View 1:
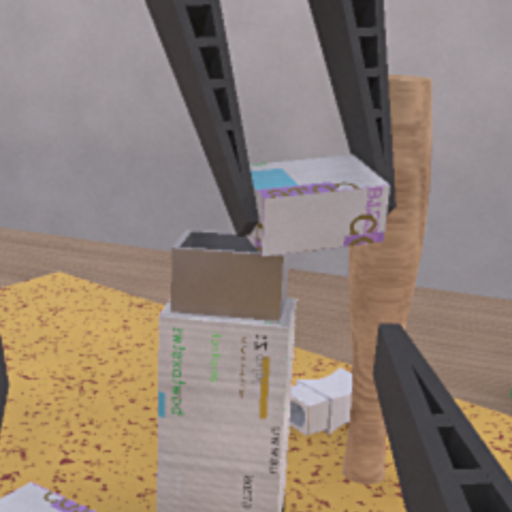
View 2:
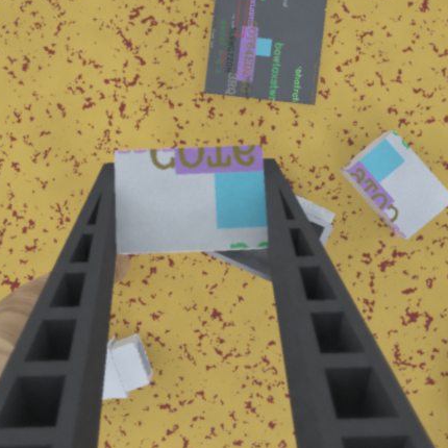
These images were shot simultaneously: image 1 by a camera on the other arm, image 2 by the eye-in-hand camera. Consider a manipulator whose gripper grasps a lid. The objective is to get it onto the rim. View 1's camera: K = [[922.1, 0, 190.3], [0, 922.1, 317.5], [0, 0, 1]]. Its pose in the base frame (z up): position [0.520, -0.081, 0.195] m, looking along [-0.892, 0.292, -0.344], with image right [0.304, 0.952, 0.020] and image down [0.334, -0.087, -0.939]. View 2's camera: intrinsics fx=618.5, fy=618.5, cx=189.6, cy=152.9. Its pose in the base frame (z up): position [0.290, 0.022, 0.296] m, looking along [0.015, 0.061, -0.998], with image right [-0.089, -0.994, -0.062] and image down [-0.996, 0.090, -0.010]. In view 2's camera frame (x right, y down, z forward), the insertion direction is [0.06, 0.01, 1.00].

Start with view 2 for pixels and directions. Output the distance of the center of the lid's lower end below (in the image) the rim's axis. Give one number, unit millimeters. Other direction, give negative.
-9

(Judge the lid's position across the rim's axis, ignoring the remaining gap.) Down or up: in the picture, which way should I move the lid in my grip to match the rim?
down

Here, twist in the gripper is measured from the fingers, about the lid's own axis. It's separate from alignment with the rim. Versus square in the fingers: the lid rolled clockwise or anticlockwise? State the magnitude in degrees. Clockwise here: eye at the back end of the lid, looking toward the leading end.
1° anticlockwise

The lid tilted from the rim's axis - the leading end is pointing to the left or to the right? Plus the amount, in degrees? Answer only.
3° left

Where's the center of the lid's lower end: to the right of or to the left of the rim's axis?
Left

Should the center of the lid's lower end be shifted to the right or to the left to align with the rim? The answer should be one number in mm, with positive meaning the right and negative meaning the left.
20

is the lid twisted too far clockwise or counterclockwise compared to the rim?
counterclockwise

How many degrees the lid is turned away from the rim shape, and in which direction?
26° counterclockwise

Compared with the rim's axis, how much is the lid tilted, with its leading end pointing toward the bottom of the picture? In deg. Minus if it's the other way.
9

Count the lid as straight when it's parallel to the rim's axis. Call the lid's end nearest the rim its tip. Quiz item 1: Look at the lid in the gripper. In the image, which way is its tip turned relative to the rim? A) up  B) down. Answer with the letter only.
B
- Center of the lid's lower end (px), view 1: (307, 231)
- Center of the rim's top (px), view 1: (232, 242)
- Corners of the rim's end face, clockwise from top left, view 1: (186, 229), (290, 237), (283, 256), (171, 247)
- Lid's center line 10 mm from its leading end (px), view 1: (309, 200)
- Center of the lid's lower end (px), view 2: (190, 204)
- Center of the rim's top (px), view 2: (263, 236)
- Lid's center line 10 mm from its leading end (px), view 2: (190, 201)
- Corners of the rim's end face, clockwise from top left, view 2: (224, 178), (333, 225), (302, 296), (194, 247)
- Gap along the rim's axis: 5 mm
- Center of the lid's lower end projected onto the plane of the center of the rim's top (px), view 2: (191, 203)
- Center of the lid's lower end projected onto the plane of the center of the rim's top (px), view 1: (306, 247)
